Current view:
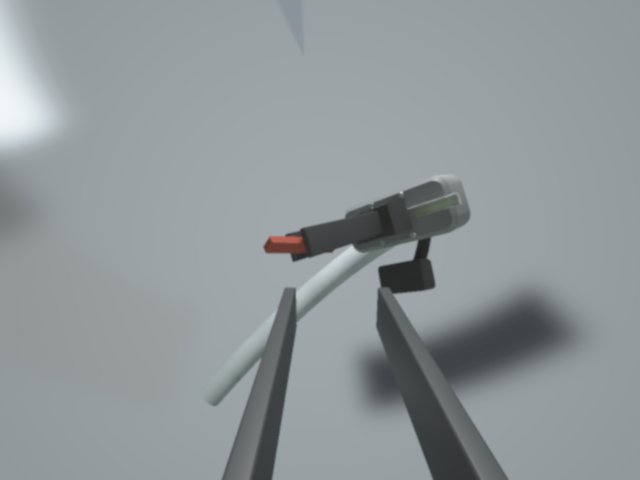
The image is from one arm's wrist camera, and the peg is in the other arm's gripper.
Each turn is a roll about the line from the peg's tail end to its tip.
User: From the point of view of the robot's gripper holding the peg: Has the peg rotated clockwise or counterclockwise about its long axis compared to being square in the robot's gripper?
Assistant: clockwise
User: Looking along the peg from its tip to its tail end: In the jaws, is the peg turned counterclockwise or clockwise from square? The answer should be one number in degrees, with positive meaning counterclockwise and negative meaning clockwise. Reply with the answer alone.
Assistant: 29.6
